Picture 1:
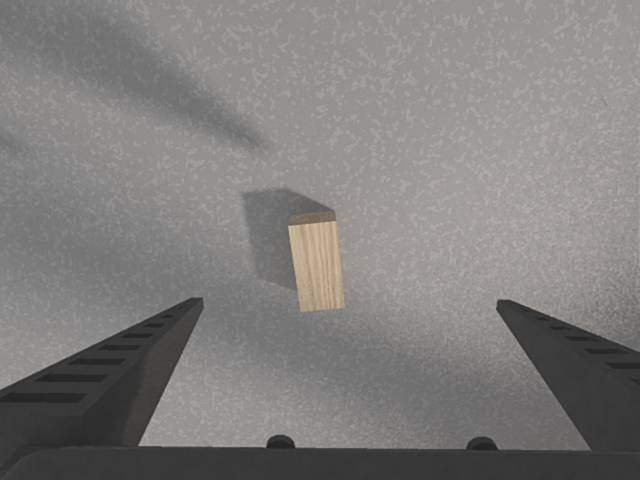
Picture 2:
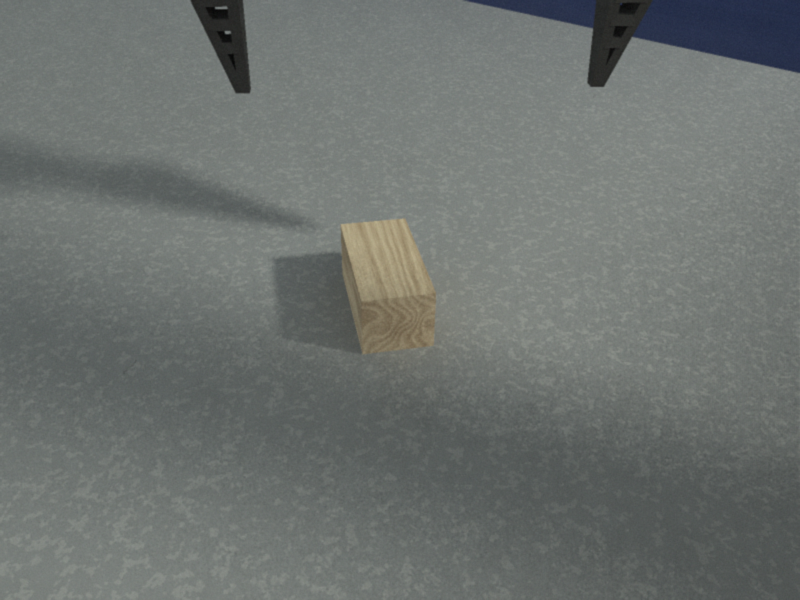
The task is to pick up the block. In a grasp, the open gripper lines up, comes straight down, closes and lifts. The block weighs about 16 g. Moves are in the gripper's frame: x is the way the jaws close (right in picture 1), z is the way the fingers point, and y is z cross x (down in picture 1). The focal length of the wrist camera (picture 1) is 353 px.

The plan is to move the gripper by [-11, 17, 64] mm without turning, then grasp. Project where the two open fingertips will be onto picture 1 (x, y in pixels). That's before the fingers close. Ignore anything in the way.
[223, 272] and [417, 273]

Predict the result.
It's held firmly, and lifts cleanly.

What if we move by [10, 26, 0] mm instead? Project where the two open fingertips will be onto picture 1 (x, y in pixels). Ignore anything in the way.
[236, 361] and [512, 363]

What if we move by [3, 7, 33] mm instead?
[235, 282] and [468, 283]
